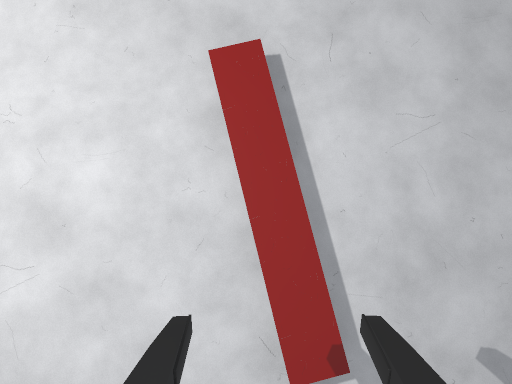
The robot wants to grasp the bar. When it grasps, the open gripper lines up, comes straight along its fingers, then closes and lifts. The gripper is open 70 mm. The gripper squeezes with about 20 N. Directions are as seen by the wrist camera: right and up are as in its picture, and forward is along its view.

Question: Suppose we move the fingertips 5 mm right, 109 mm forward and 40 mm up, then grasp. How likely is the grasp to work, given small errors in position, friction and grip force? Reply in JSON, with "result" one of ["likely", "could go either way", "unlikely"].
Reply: {"result": "could go either way"}

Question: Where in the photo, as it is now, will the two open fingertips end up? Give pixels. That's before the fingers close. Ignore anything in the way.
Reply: (227, 210) and (321, 211)
